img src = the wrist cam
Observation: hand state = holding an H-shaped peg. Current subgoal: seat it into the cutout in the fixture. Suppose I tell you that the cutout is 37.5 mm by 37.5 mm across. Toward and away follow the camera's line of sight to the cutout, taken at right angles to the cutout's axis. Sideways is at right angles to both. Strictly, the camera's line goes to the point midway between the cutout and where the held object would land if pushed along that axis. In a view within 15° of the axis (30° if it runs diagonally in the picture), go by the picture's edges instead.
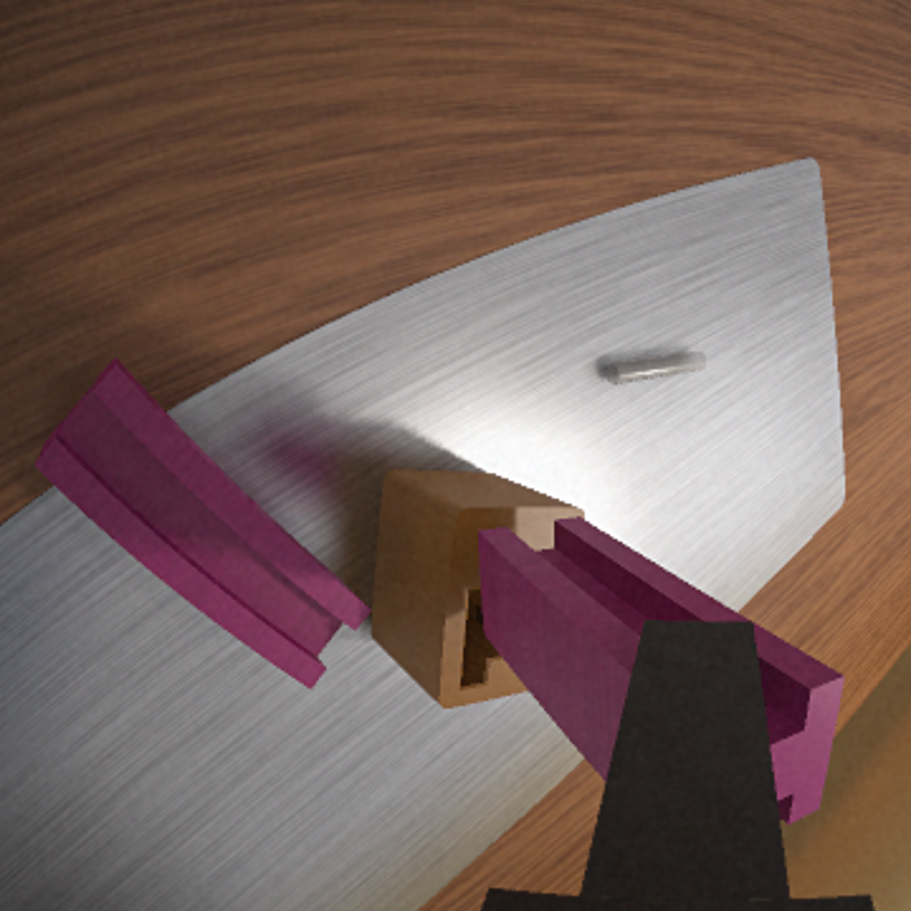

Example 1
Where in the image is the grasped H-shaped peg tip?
(531, 575)

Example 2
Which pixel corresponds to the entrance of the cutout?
(508, 634)

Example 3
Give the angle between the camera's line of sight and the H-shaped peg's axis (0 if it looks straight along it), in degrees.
30.8

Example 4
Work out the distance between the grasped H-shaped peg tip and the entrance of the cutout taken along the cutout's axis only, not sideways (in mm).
14

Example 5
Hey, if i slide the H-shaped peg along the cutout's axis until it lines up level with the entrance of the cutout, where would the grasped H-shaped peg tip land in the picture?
(508, 562)

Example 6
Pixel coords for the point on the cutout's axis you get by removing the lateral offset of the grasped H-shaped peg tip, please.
(530, 650)

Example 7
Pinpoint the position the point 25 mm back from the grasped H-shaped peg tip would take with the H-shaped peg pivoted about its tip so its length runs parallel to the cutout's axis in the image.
(578, 601)

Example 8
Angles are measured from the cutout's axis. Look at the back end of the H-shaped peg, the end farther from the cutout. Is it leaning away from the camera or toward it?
Toward it

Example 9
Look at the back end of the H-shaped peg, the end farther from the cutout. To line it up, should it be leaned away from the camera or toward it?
Away

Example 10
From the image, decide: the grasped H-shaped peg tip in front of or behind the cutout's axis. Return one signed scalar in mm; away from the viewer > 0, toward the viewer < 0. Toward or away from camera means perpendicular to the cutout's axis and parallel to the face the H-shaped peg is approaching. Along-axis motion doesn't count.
-18

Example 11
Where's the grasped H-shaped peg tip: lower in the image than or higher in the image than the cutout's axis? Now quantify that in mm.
22 mm higher

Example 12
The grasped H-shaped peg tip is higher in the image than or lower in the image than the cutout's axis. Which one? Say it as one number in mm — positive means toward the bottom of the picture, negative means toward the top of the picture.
-22

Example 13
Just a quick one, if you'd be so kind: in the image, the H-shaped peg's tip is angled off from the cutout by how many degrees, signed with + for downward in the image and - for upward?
-7.8°

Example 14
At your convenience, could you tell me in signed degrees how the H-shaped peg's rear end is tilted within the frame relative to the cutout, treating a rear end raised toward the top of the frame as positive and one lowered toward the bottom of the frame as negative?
-7.8°

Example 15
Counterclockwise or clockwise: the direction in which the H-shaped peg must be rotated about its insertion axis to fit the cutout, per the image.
clockwise

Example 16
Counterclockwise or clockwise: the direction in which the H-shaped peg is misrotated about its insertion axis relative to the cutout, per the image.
counterclockwise

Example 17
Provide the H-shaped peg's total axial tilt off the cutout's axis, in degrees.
13.8
